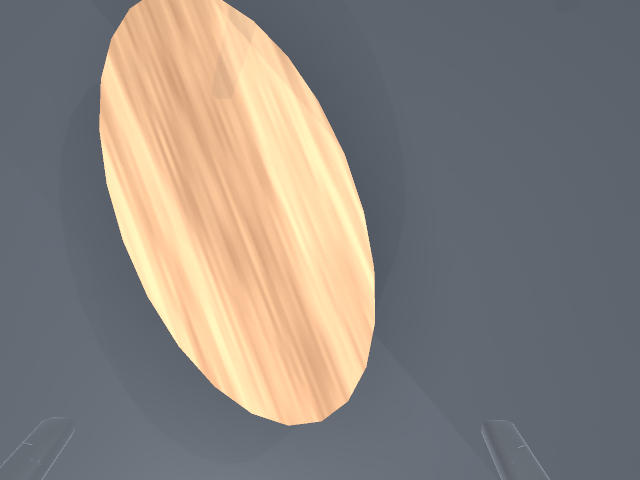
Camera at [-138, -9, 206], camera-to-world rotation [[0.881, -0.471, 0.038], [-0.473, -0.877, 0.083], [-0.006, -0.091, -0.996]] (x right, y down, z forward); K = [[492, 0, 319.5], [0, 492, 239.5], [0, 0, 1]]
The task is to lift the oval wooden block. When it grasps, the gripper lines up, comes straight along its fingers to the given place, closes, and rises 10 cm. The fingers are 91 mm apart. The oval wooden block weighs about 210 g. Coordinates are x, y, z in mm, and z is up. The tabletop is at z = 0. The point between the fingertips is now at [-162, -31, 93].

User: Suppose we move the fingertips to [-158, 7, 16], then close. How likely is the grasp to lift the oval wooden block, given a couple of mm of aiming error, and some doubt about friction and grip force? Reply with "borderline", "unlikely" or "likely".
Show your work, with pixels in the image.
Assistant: Open fingertips: [141, 273] and [376, 274]
Their height above the table: 16 mm
Way in: clear.
The fingers overlap it by 18 mm from their tips.
Width at the pads: 83 mm
Once gripped, the pads press on it about 15° from head-on.
Weight: about 210 g
Center of mass: [241, 204]
The pads can hold that.
Answer: likely
